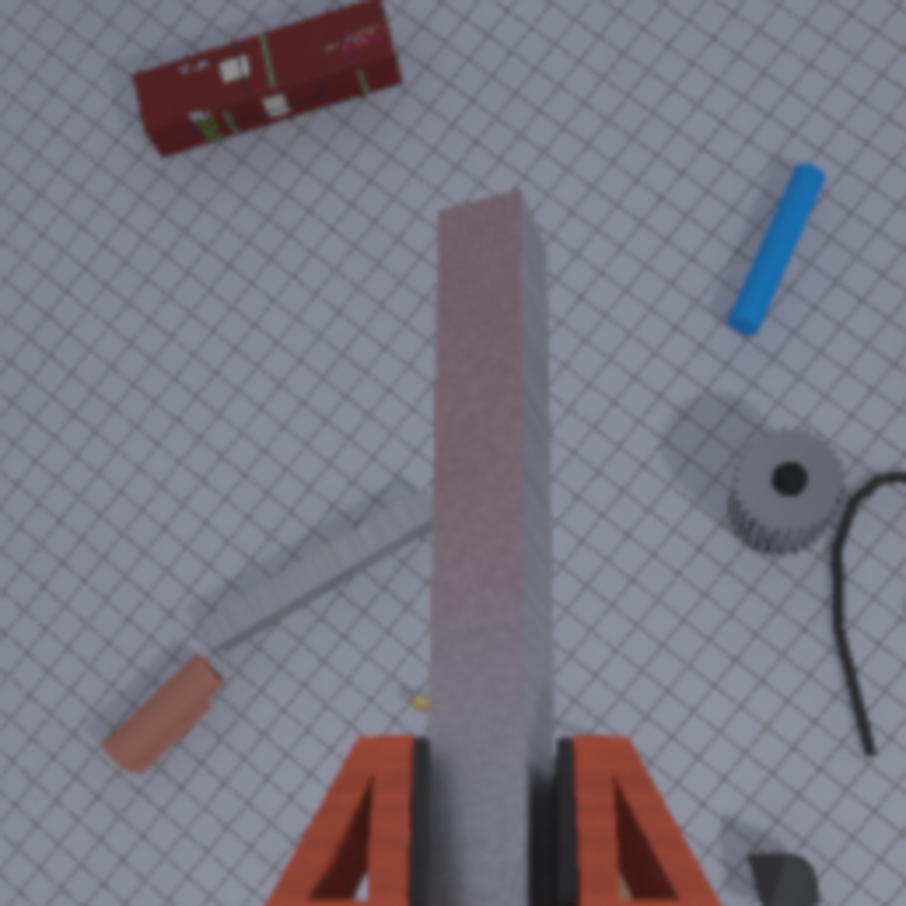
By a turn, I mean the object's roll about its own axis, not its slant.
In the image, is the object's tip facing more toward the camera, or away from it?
away
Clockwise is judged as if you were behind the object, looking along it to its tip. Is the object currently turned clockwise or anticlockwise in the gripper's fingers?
anticlockwise
